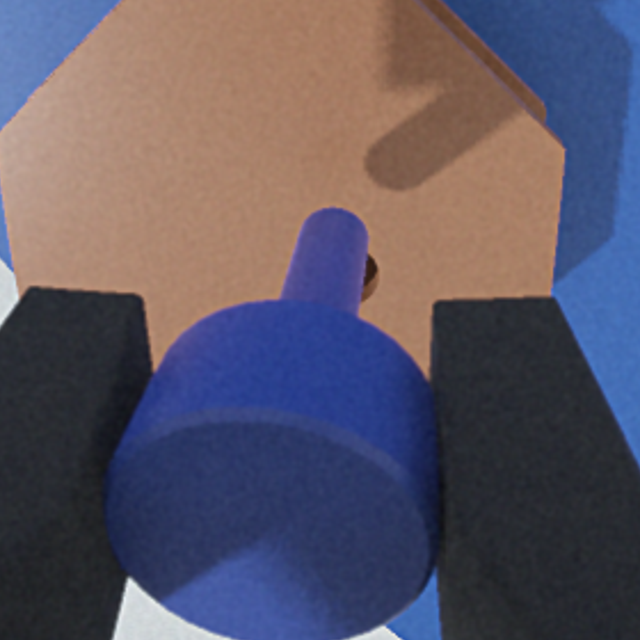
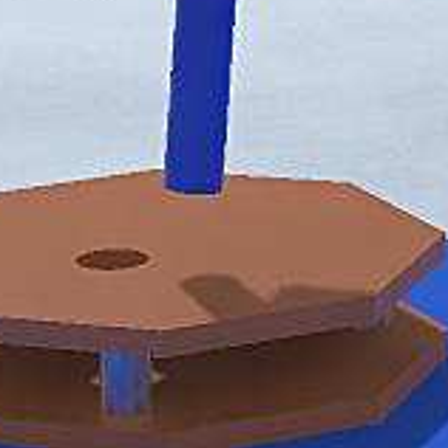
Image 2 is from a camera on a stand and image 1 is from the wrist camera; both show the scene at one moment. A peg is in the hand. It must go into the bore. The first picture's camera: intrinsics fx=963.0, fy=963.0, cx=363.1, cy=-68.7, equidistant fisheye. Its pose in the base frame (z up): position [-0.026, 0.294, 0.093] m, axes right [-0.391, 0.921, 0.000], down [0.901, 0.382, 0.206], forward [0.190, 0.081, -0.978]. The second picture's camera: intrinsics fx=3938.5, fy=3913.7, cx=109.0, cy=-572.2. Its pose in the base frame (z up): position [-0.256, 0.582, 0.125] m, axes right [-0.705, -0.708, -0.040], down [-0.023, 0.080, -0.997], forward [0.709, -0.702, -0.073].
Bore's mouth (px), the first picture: (341, 276)
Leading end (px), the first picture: (333, 238)
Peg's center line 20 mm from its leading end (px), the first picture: (306, 361)
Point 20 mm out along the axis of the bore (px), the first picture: (336, 407)
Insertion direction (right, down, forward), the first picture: [0.00, -0.21, 0.98]
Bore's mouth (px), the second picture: (112, 259)
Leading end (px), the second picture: (192, 187)
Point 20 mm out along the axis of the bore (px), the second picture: (104, 63)
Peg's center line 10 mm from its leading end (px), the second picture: (199, 88)
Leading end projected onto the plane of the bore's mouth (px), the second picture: (196, 264)
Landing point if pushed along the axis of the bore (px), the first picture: (336, 197)
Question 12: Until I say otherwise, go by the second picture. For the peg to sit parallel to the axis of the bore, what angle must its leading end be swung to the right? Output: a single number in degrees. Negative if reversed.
6
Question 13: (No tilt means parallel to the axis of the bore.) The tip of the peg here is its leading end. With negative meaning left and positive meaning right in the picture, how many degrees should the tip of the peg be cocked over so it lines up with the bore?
6°
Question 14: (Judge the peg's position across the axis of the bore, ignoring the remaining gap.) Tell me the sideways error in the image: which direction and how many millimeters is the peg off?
Right, 8.3 mm
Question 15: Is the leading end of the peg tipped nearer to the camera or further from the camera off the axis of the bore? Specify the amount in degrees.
Nearer, 1 degree
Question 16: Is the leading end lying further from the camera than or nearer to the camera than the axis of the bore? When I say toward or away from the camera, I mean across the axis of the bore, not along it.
Nearer
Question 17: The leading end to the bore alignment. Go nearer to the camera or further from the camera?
Further
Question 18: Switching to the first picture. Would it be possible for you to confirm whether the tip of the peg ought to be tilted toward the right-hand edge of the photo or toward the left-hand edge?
It ought to be tilted toward the left-hand edge.
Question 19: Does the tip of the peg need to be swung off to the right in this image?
No.
